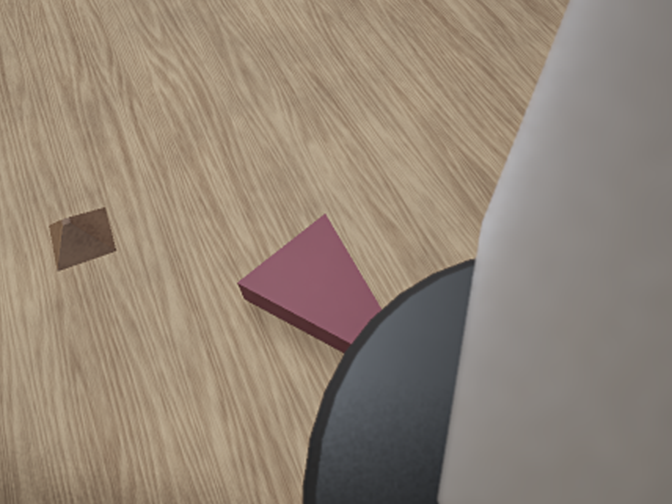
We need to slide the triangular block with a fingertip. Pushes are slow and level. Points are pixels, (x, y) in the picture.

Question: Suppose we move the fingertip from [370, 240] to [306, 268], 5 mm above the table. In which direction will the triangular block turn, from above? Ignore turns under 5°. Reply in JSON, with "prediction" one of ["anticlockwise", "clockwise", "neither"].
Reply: {"prediction": "anticlockwise"}
